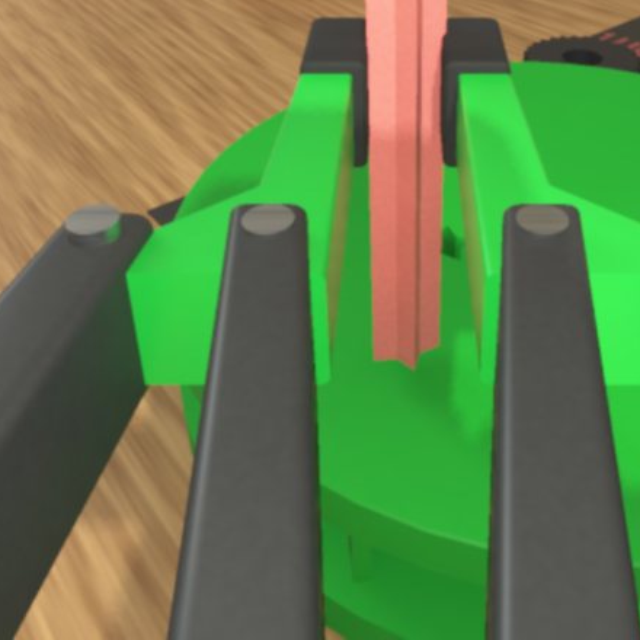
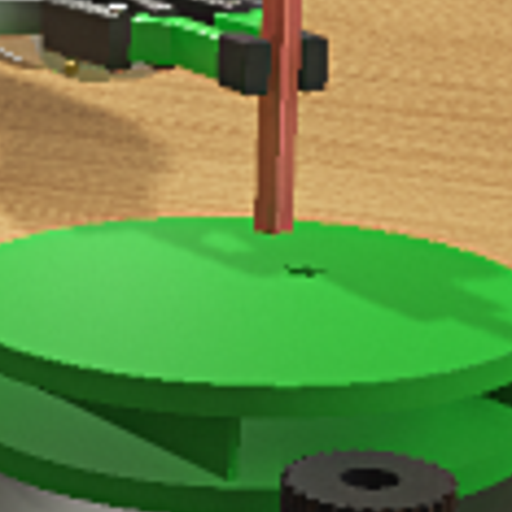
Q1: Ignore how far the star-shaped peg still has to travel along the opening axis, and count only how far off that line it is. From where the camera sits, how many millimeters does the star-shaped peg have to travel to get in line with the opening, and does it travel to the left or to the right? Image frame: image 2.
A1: 9.3 mm, to the right
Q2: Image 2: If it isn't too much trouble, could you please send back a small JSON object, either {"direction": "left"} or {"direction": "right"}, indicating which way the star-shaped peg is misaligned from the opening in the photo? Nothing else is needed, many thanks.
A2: {"direction": "left"}
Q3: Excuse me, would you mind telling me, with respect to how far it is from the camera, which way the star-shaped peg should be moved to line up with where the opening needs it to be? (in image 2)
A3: Nearer the camera
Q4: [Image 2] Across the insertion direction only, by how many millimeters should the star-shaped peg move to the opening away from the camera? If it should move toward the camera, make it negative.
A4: -32.3 mm
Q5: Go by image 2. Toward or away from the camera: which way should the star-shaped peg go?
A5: Toward the camera
